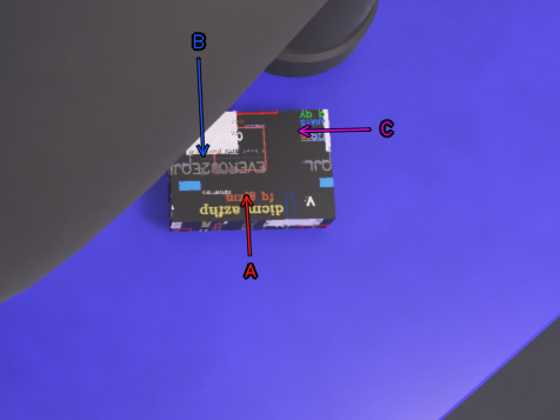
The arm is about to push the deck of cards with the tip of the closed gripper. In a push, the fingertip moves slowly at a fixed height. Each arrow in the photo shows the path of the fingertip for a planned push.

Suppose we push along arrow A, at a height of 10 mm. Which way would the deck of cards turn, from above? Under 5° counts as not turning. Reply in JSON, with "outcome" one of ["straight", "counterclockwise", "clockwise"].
{"outcome": "straight"}
